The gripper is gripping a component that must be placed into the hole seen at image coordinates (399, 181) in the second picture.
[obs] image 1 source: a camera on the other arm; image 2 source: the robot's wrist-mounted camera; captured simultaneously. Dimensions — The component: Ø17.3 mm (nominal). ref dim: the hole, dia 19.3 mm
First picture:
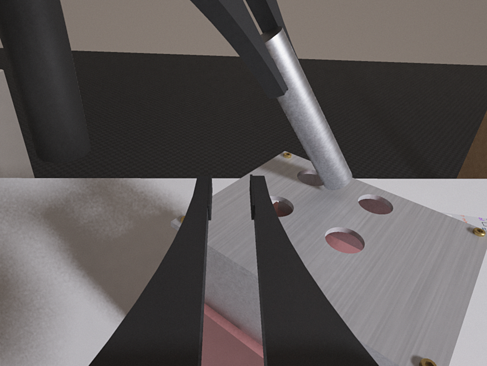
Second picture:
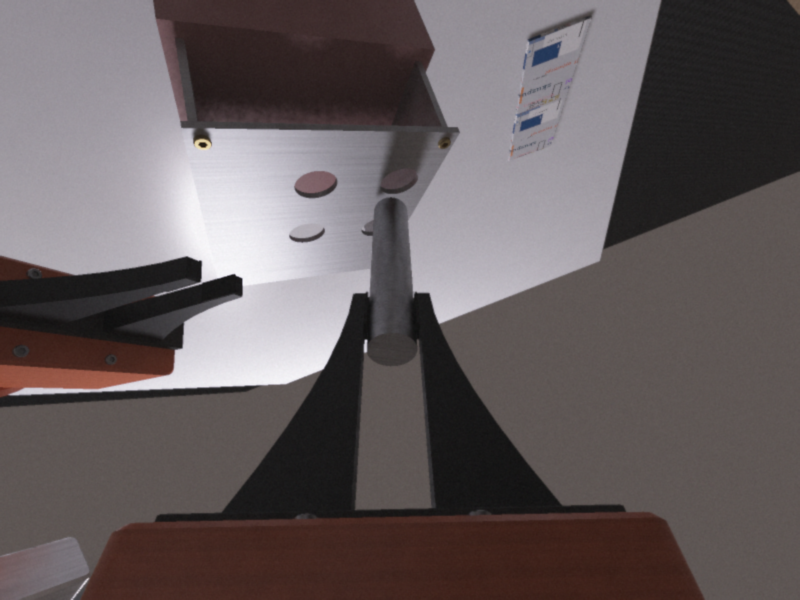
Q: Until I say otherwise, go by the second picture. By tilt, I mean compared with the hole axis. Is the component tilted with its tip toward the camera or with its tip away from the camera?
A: It's tilted 32° with its tip away from the camera.
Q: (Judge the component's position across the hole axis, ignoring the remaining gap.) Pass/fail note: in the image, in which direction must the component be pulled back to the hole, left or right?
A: Right
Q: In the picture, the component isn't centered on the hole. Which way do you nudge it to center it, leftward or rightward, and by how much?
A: Rightward, 8.9 mm
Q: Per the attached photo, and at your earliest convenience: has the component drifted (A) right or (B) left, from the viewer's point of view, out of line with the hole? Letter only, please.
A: B
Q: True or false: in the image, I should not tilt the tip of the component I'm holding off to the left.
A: False
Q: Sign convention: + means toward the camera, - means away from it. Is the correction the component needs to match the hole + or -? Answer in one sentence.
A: The correction is +.
